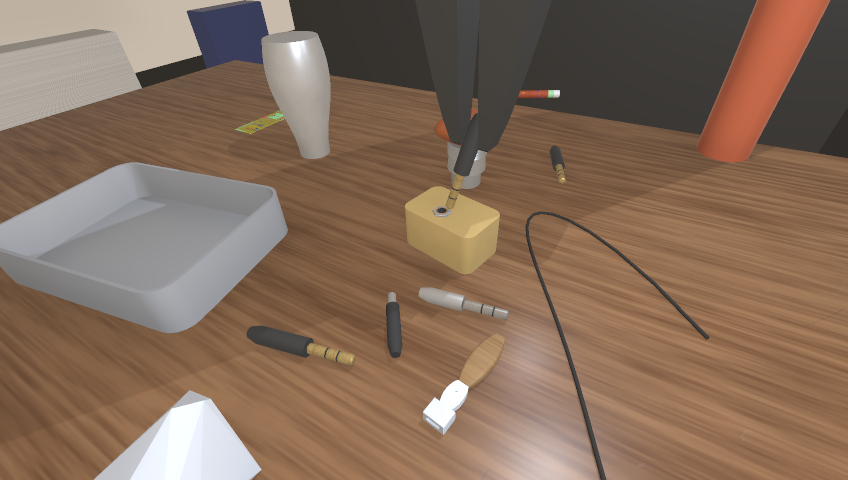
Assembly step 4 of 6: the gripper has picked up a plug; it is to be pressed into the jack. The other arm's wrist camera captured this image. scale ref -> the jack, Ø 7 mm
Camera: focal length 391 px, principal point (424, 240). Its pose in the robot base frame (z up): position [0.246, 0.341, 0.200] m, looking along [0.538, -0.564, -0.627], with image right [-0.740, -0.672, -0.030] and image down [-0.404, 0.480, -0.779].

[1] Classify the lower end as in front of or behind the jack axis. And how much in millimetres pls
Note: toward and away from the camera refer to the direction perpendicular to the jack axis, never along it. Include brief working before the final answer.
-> Lower end at (449, 207), jack at (441, 210)
Gap along the axis ≈ 2.2 mm
Pushed straight in, it lands at (449, 209)
Its miss has a component of 0.7 px away from the viewer
Scale that way ≈ 0.77 px/mm
Offset = 0.7 / 0.77 = 0.9 mm
=> 0.9 mm behind
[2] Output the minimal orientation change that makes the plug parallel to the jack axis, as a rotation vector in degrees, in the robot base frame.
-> [-12, 11, 0]
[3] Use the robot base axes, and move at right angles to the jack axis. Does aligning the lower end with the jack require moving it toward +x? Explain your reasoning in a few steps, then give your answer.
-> Move to the right ≈ -5.4 mm, along [-0.77, -0.64, 0.00]
Move away from the viewer ≈ -1.0 mm, along [0.64, -0.77, 0.00]
x: -5.4 × -0.77 + -1.0 × 0.64 = 3.5 mm
=> Yes
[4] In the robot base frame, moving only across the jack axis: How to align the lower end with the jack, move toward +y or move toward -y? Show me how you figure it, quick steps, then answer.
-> Move to the right ≈ -5.4 mm, along [-0.77, -0.64, 0.00]
Move away from the viewer ≈ -1.0 mm, along [0.64, -0.77, 0.00]
y: -5.4 × -0.64 + -1.0 × -0.77 = 4.2 mm
=> +y
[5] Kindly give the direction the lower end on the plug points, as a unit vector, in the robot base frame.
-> [0.19, 0.20, -0.96]
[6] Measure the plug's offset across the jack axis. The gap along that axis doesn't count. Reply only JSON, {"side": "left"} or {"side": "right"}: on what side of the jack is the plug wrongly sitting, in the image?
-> {"side": "right"}
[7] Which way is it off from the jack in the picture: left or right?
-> Right
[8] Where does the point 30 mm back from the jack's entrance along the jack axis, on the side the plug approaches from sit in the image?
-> (441, 174)
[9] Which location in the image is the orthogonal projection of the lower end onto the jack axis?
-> (441, 208)
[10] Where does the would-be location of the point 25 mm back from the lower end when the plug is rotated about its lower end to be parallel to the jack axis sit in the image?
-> (449, 177)
